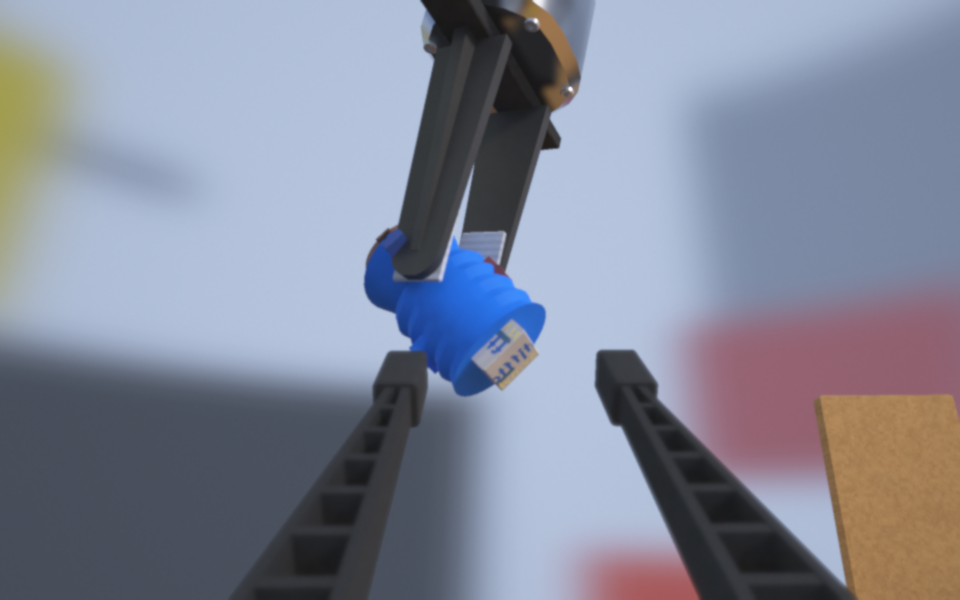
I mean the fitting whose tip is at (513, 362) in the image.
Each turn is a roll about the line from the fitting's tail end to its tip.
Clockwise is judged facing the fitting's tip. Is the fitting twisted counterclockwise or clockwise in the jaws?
clockwise
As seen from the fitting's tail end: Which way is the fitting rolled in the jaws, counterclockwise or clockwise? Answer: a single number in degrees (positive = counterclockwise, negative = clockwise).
8
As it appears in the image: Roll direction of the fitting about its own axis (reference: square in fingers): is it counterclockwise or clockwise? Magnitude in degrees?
clockwise, 8°
